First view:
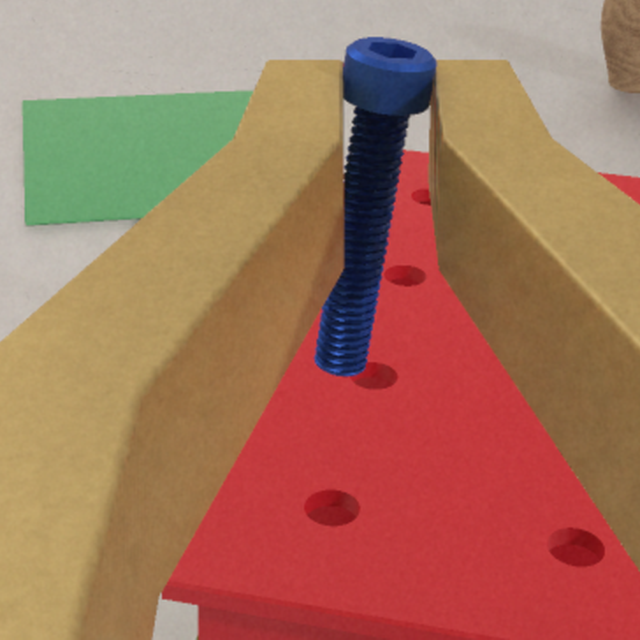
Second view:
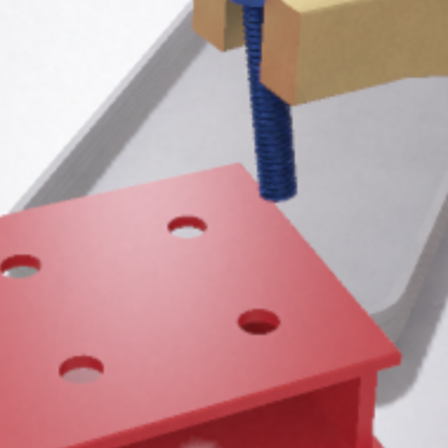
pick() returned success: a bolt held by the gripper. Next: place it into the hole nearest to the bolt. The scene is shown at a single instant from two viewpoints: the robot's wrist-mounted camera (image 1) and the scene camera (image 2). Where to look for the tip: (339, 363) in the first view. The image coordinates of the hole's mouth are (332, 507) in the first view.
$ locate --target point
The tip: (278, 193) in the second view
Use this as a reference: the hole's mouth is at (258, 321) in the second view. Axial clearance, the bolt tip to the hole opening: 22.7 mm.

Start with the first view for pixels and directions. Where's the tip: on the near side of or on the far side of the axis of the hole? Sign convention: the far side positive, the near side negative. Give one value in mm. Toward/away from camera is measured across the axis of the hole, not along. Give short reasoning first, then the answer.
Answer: The first view: tip at (339, 363), hole at (332, 507)
The second view: tip at (278, 193), hole at (258, 321)
Let g be the gap along the axis, d the offset away from the first view's camera, and s the offset to the right in the first view
s ≈ 0.1 mm
In the first view it looks 15.5 mm out along the axis: 0.78 g + 0.63 d = 15.5
In the second view it looks 19.2 mm out along the axis: 0.79 g - 0.35 d + 0.5 s = 19.2
Solving: g = 22.7 mm, d = -3.5 mm
Answer: -3.5

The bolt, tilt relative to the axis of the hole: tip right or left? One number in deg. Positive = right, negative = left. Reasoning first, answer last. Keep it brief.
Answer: Tip at (339, 363)
30 mm back along its center line: (382, 112)
If it were straight, that would be at (351, 114)
The difference has a component of 30.4 px right
At about 9.8 px/mm, that's 30.4 / 9.8 = 3.1 mm
Its upper end leans asin(3.1 / 30) = 6° that way, so its tip points left
Answer: -6

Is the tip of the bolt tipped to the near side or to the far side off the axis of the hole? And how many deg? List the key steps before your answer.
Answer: If it were straight, the bolt would be seen about 57° from end-on
It's seen about 59° from end-on
Its upper end leans 59 - 57 = 2° to the far side, so its tip points to the near side
Answer: near side, 2°
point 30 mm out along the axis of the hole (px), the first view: (342, 291)
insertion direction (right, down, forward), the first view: [-0.04, 0.91, 0.42]
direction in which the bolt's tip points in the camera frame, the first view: [-0.14, 0.91, 0.38]
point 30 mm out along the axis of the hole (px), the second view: (261, 157)
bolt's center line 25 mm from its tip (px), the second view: (265, 37)
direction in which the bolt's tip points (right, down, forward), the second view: [0.04, 0.84, 0.55]
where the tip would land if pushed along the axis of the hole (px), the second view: (275, 314)
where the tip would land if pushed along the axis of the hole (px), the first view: (332, 525)
